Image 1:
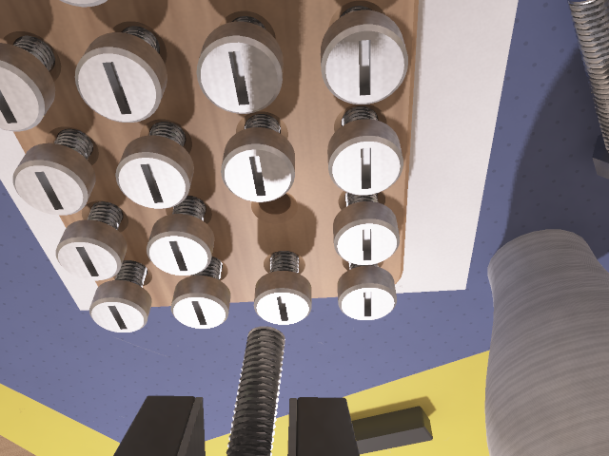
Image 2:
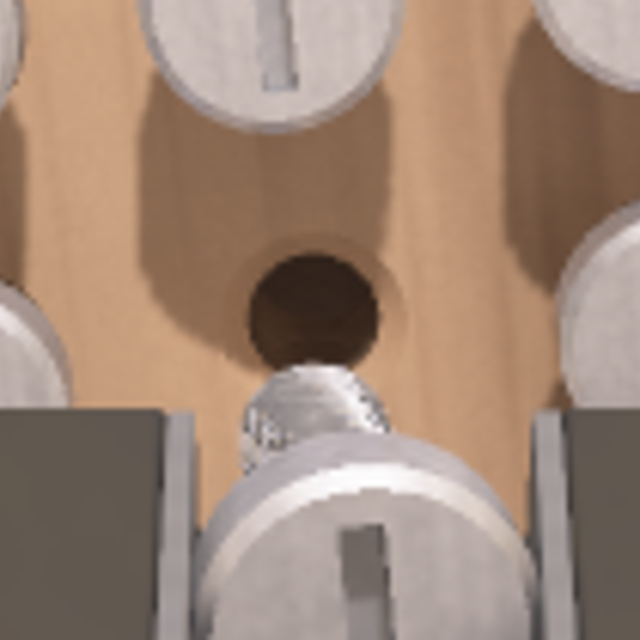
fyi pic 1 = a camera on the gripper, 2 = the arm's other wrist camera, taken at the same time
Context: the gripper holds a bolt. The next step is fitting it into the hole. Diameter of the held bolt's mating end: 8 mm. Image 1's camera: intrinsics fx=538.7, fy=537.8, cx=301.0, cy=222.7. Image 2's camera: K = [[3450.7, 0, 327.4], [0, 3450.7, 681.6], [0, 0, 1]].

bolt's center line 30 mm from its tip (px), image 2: x=360, y=604
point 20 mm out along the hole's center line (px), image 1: x=270, y=265
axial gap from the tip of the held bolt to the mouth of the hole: 37.5 mm
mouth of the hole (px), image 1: x=274, y=206
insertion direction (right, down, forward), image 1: [0.00, -0.69, 0.73]
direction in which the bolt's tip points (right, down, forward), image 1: [0.08, -0.68, 0.73]
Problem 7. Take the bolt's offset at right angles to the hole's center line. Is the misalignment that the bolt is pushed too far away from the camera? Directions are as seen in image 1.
Yes
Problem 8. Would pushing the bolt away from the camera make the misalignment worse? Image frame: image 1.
Yes
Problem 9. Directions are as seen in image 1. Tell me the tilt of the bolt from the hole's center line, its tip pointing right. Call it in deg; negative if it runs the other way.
+4
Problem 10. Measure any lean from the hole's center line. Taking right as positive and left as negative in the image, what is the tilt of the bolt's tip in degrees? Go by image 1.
4°
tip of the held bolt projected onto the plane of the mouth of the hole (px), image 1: x=274, y=213
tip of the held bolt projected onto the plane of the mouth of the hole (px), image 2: x=315, y=287
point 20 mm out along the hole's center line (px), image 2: x=312, y=400
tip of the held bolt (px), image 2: x=312, y=435
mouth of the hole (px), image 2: x=313, y=324
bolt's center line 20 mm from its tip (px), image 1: x=252, y=430
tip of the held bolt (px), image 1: x=266, y=336
